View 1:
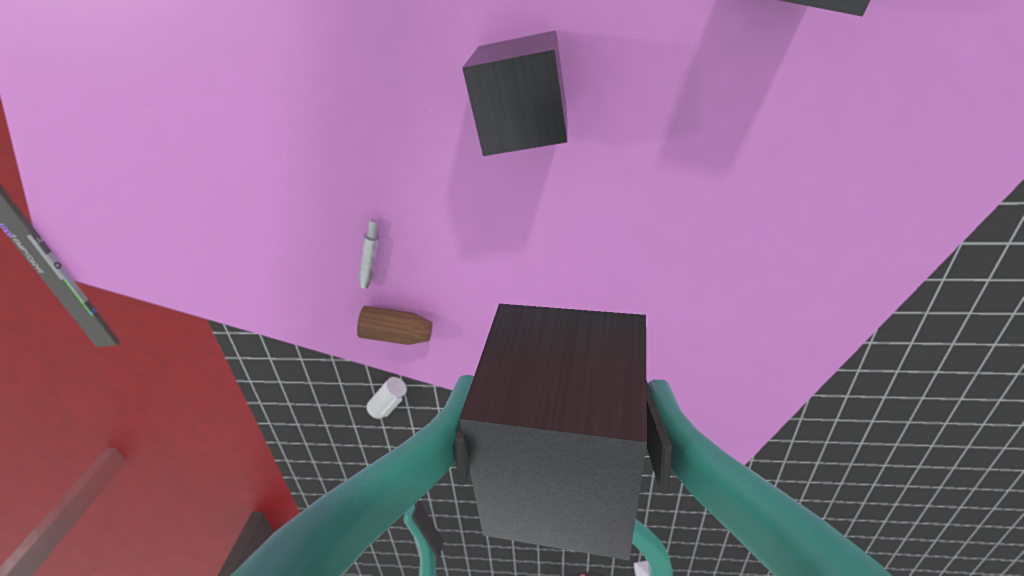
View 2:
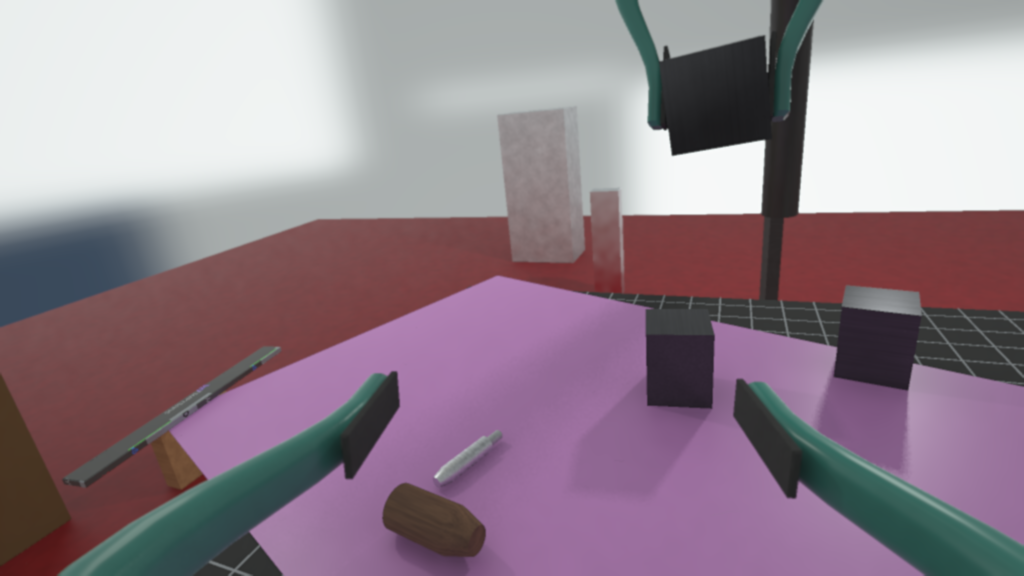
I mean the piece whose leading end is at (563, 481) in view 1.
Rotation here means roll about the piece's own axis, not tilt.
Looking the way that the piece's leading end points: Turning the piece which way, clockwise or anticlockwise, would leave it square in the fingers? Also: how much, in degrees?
anticlockwise, 7 degrees

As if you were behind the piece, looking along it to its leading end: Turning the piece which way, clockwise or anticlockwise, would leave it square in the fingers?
anticlockwise

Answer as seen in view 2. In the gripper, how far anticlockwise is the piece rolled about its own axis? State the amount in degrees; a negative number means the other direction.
7

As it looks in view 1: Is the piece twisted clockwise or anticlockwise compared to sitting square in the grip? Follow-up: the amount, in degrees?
clockwise, 7 degrees
